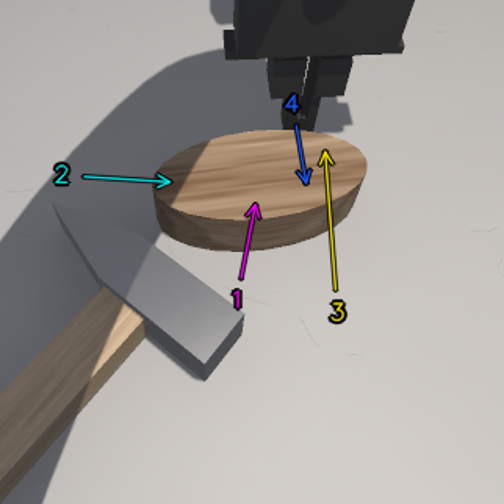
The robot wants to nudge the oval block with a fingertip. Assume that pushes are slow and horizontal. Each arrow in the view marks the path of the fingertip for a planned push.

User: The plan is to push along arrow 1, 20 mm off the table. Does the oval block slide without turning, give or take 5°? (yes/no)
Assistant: yes

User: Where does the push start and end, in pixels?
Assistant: From (241, 278) to (255, 204)
